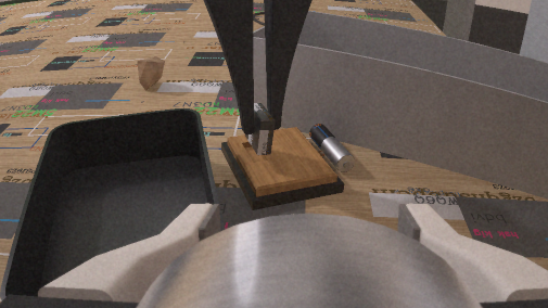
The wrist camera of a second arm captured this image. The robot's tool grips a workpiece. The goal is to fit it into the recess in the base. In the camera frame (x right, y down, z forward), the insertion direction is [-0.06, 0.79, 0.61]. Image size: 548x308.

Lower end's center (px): (257, 145)
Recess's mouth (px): (254, 151)
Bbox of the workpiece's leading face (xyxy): [246, 136, 269, 155]
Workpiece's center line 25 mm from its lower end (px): (261, 111)
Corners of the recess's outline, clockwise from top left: (241, 143), (255, 140), (267, 160), (253, 162)
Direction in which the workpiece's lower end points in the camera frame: [-0.15, 0.81, 0.57]
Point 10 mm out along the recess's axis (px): (254, 138)
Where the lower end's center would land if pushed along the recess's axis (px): (257, 156)
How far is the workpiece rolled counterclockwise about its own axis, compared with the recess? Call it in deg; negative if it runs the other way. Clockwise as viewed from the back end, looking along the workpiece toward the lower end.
0
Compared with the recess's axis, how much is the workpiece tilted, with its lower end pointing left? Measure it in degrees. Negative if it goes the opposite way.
6
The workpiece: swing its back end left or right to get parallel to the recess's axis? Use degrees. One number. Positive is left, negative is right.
6
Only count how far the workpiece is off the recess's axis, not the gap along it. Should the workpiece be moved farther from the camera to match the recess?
Yes
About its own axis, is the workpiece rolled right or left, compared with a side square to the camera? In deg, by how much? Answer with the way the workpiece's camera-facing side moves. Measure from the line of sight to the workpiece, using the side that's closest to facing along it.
Right, 21°
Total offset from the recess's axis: 7.4 mm
